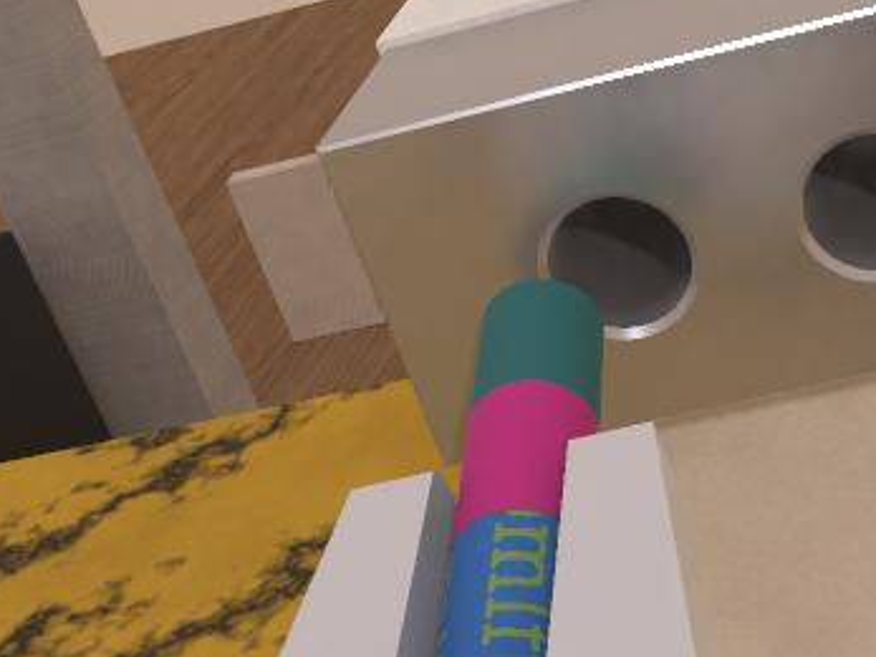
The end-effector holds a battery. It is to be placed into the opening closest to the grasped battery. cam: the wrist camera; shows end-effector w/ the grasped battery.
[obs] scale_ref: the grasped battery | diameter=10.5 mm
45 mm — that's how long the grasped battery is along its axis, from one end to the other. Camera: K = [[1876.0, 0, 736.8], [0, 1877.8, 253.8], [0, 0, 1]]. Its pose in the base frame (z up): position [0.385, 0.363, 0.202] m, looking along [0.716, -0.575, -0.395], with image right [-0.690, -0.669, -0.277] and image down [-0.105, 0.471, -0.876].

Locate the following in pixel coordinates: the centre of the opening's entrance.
(618, 267)
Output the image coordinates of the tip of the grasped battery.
(543, 326)
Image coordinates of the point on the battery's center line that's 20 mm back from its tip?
(529, 478)
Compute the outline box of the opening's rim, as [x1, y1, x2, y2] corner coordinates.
[546, 201, 690, 331]
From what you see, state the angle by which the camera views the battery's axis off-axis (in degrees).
36
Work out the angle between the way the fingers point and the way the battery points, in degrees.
0
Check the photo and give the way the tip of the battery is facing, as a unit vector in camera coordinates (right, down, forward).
[-0.03, -0.56, 0.83]
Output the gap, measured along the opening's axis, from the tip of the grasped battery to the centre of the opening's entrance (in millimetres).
7
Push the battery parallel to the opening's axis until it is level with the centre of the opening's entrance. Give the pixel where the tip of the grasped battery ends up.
(555, 290)
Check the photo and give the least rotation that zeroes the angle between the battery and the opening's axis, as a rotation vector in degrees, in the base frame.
[7, 6, -3]
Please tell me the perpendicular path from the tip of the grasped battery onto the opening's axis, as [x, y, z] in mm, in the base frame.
[-4.7, -4.0, 0.8]
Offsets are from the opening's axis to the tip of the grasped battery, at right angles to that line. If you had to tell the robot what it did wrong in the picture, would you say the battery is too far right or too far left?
I'd say it's too far left.
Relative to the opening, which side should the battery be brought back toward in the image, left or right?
Right
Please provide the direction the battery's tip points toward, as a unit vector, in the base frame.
[0.68, -0.72, 0.17]
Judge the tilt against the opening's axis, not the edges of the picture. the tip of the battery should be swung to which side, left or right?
right
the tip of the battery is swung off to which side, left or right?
left
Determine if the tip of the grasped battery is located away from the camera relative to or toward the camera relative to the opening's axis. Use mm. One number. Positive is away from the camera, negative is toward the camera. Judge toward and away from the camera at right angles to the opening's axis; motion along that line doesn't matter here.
4
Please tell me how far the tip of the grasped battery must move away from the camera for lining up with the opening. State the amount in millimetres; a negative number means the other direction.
-4
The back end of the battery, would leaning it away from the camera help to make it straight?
No
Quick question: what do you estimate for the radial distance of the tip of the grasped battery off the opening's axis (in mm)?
6
